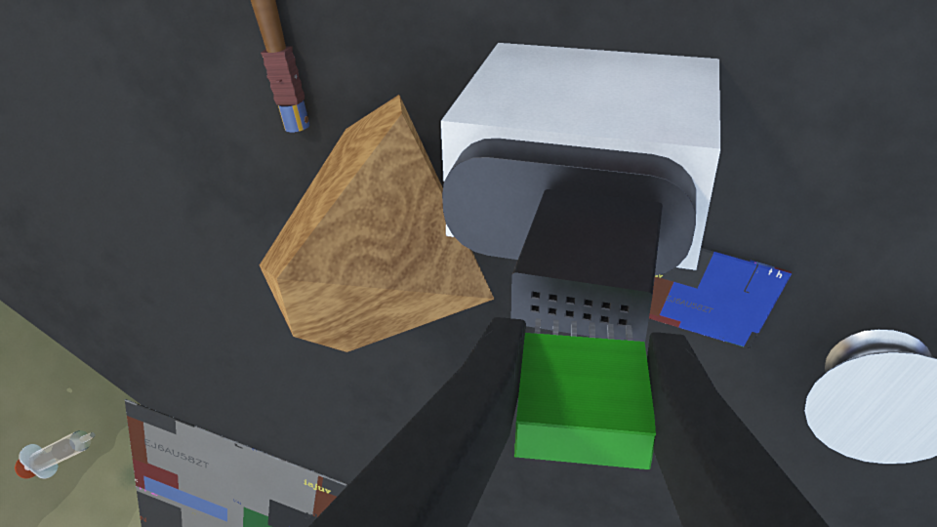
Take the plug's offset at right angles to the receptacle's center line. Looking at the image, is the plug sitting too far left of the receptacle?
No

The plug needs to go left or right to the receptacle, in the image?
Left

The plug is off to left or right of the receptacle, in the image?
Right

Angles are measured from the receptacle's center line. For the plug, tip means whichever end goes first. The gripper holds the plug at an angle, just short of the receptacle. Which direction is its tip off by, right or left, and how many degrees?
Left, 7.8 degrees

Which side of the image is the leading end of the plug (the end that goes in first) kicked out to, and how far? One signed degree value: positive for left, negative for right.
7.8°

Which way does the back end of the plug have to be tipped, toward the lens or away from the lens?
Away from the lens

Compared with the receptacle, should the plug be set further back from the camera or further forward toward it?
Further forward

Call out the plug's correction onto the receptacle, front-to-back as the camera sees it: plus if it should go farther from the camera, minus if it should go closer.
-2.7 mm
